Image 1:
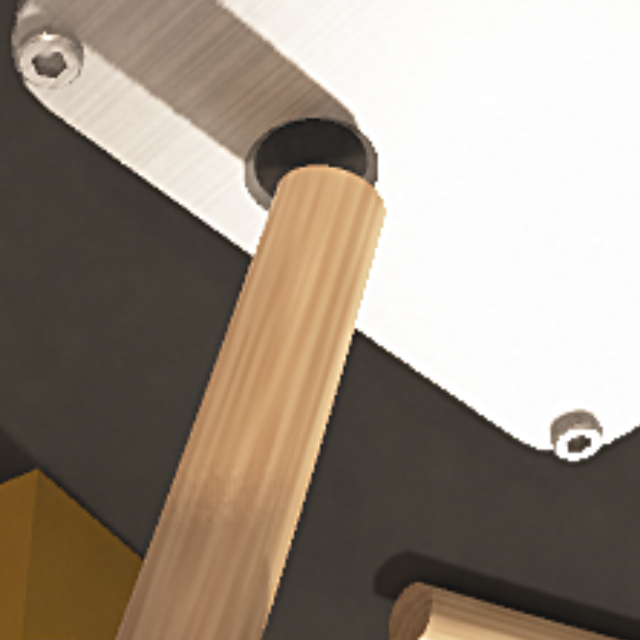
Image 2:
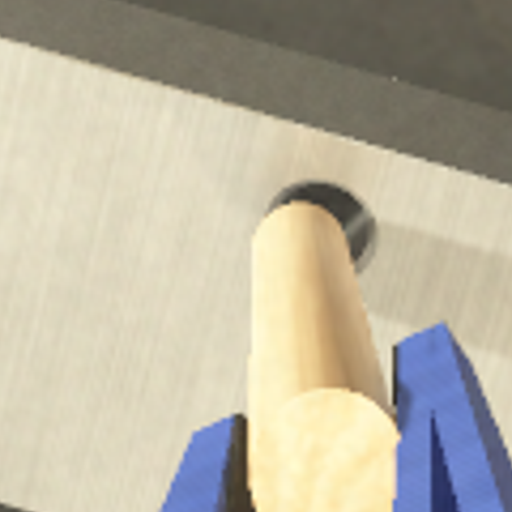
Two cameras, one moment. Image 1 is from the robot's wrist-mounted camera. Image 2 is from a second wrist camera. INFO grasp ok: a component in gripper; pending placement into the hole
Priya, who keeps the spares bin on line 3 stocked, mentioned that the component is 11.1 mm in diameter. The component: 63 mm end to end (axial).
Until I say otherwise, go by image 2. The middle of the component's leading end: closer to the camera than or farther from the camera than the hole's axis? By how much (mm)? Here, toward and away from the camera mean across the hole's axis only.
0.5 mm farther

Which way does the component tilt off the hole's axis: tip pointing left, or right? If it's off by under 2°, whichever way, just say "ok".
left

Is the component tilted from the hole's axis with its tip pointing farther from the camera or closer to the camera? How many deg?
20° farther
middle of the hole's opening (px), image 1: (311, 171)
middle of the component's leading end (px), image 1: (331, 203)
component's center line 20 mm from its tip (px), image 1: (279, 368)
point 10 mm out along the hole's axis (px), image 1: (318, 236)
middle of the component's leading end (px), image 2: (299, 253)
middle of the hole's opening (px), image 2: (320, 233)
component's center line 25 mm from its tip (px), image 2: (307, 315)
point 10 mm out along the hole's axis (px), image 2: (309, 282)
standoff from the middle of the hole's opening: 4.2 mm
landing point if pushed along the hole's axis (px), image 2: (304, 233)
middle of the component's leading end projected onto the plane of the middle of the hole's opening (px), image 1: (328, 177)

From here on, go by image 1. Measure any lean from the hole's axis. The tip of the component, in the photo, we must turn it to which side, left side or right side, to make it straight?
left
